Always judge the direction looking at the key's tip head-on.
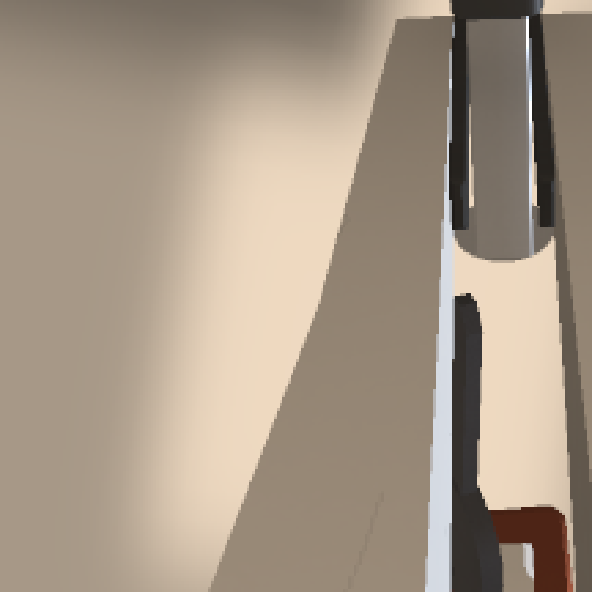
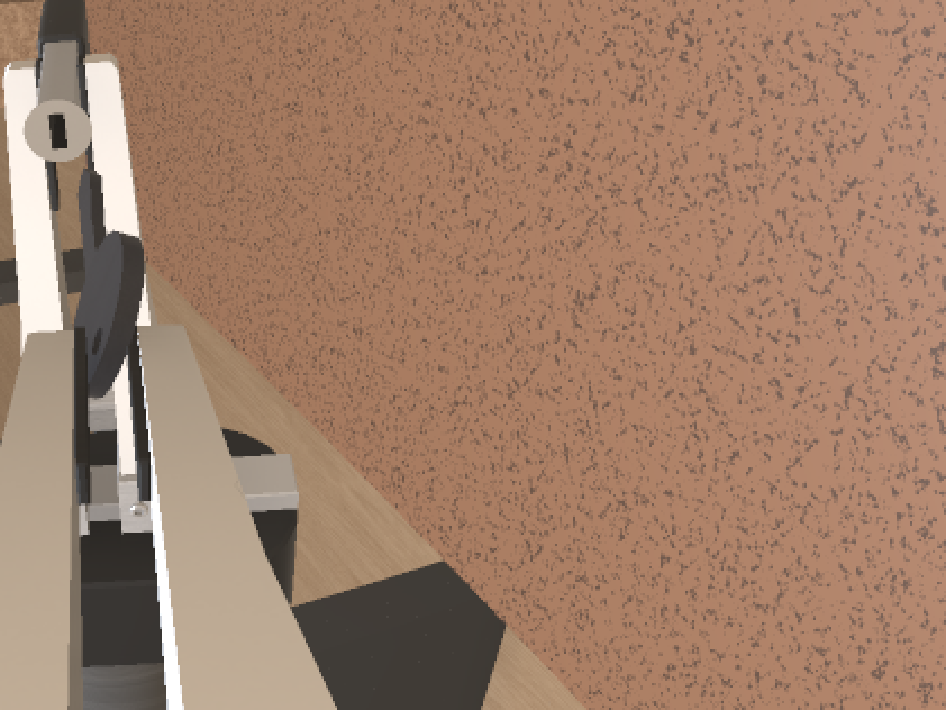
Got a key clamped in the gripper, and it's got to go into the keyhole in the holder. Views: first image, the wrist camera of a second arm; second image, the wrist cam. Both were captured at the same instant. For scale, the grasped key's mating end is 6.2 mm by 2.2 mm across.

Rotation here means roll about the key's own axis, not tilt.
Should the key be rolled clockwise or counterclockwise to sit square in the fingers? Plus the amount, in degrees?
clockwise, 21.6 degrees
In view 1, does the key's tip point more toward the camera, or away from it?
toward
